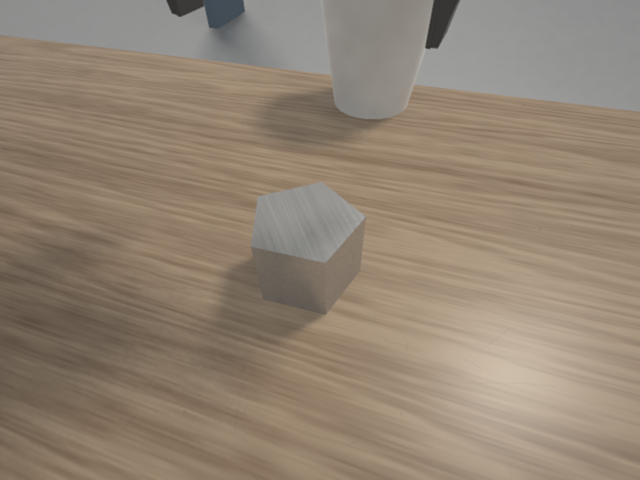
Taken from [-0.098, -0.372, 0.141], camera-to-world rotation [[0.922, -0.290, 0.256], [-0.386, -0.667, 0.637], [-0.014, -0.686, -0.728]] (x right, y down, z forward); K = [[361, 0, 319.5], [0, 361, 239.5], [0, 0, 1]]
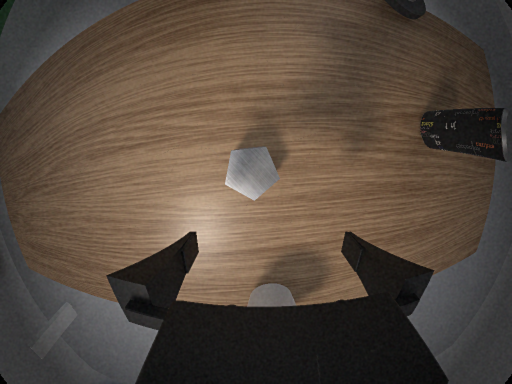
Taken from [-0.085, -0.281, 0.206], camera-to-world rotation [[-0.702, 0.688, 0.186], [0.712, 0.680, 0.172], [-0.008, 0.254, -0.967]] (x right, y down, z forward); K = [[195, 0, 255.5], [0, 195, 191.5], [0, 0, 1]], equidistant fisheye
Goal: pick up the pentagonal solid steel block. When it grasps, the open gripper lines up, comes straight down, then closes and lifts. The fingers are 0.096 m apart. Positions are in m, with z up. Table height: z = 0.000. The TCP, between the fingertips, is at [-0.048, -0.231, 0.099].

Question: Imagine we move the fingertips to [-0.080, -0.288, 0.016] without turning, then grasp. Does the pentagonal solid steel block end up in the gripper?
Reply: No.

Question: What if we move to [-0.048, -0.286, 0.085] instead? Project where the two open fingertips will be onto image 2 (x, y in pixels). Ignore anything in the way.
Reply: [147, 180] and [286, 180]

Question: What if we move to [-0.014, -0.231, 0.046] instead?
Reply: [192, 235] and [294, 237]
